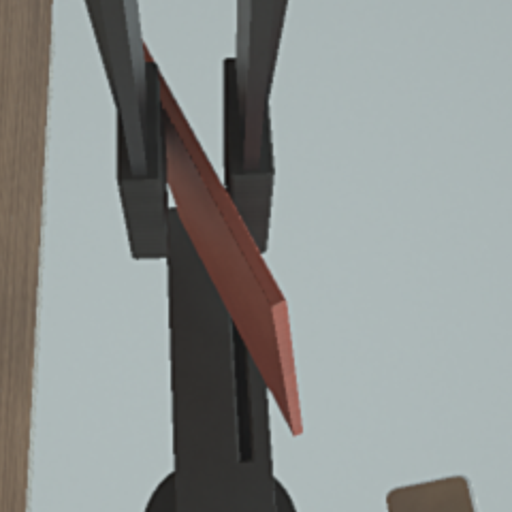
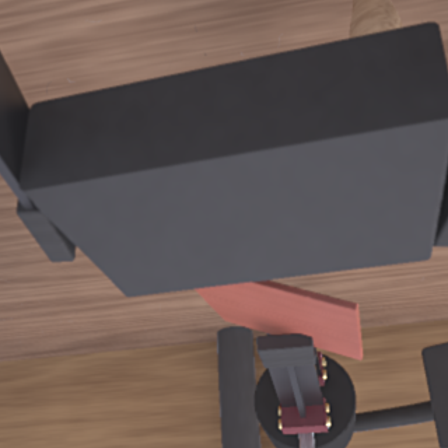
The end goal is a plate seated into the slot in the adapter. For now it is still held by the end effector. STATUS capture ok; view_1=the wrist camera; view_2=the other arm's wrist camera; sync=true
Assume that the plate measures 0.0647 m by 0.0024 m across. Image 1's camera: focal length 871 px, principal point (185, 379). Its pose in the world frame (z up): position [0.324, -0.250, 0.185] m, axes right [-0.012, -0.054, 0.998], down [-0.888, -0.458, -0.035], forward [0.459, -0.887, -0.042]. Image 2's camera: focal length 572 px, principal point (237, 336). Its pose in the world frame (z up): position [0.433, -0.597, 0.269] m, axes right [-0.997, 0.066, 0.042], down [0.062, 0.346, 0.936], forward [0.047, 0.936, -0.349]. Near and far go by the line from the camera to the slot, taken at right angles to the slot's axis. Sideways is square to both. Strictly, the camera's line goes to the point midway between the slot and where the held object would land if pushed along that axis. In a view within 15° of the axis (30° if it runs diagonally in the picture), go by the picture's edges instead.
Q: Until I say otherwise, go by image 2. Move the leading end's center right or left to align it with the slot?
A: left

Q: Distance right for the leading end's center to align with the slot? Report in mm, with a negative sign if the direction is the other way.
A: -0.7

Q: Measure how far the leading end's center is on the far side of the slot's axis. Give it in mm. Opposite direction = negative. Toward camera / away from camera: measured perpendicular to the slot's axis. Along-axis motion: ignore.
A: 0.1

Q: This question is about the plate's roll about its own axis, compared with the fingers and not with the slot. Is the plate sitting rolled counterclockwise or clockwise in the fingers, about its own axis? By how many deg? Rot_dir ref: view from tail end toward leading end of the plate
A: counterclockwise, 22 degrees

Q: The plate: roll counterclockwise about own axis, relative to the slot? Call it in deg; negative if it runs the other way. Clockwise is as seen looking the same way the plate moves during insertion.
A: 22

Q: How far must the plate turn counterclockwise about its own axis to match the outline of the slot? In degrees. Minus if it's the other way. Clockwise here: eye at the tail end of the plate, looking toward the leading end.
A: -22

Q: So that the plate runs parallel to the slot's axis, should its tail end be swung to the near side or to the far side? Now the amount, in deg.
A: near side, 7 degrees

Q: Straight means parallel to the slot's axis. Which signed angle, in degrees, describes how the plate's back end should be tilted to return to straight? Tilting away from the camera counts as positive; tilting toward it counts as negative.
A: -7°

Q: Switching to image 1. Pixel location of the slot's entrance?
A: (238, 336)

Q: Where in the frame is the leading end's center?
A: (238, 320)

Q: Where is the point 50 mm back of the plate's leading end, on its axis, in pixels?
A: (212, 224)

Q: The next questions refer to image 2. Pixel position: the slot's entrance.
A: (246, 263)

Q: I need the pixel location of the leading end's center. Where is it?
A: (257, 280)

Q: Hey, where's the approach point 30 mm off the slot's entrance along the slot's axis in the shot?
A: (265, 303)

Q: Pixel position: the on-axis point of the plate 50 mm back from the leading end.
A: (281, 320)

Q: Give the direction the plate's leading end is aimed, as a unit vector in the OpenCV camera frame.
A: [-0.23, -0.23, -0.95]

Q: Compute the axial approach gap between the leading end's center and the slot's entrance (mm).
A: 12.7 mm

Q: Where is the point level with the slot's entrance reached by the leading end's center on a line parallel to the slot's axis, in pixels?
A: (248, 262)

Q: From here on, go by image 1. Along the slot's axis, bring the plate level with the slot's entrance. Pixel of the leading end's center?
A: (237, 338)

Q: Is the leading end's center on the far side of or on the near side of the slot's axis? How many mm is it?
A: near side, 0.7 mm

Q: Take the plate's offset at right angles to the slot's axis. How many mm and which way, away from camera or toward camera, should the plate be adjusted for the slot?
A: 0.7 mm away from the camera.
